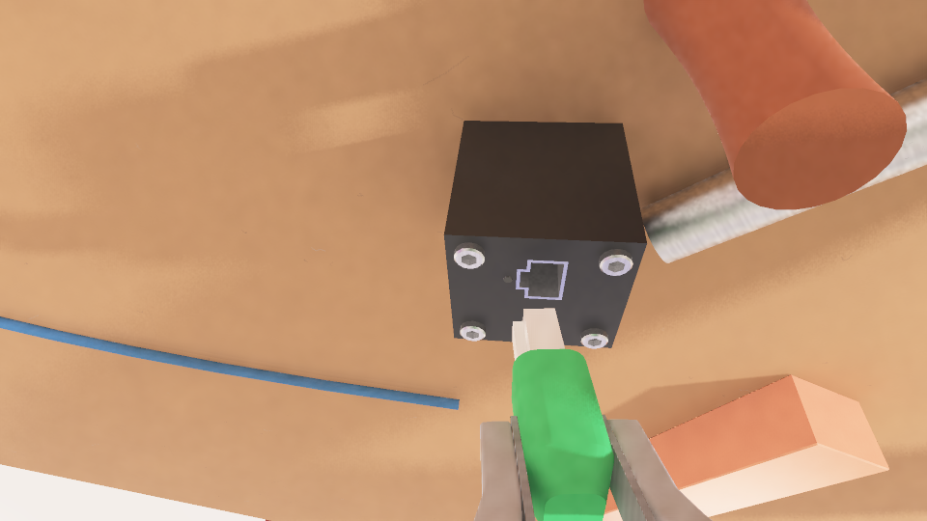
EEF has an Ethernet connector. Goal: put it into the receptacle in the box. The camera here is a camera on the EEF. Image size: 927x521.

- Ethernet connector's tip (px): (537, 328)
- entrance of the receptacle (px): (545, 280)
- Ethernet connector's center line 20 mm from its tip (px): (551, 400)
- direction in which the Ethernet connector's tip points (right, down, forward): [0.01, -0.54, 0.84]
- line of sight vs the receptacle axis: 50 degrees
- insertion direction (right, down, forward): [0.11, -0.74, 0.66]
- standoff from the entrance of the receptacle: 13.0 mm
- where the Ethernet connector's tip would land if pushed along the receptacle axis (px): (537, 282)

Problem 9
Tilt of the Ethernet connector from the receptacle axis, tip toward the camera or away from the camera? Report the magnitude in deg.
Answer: 15 degrees away

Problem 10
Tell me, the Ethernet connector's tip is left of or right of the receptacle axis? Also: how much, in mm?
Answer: 1.8 mm left

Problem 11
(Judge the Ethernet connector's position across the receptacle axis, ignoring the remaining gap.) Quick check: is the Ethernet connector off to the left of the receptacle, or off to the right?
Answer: It's off to the left.

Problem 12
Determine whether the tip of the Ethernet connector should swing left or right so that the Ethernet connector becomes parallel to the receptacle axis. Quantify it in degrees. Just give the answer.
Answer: 7 degrees right

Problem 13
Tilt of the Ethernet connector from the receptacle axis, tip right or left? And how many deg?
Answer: 7 degrees left

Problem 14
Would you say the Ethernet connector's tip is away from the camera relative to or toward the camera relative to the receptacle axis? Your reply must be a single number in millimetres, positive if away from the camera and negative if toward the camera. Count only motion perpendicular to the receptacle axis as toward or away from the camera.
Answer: 0.7

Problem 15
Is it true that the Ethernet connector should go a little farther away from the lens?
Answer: No
